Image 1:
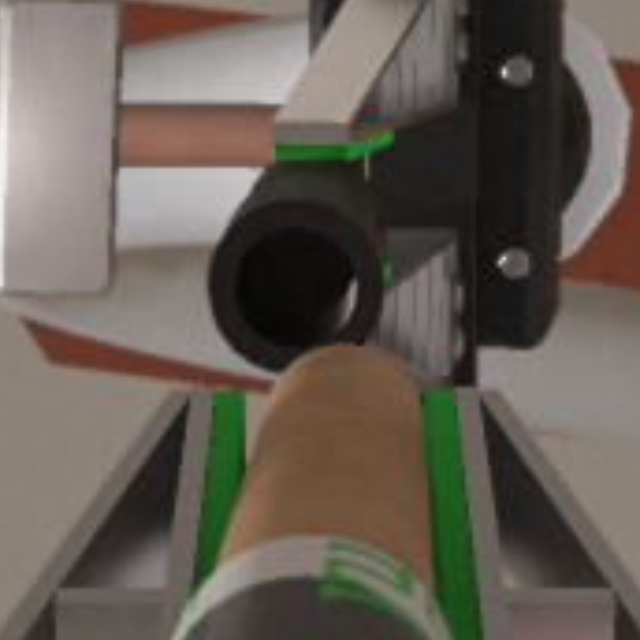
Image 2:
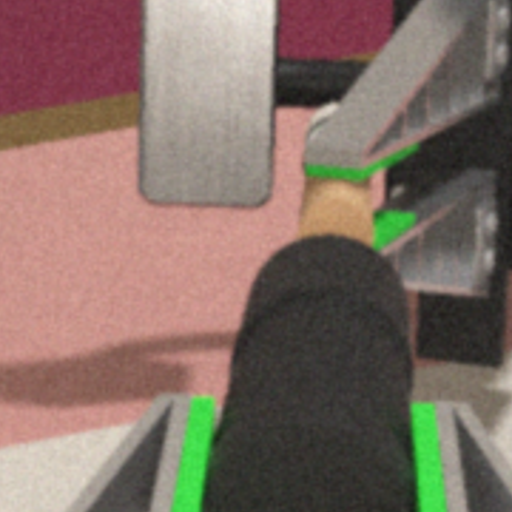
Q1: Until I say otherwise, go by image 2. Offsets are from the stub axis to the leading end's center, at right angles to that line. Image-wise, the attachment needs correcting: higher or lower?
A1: Lower
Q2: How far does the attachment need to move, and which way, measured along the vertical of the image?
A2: 6.8 mm toward the bottom
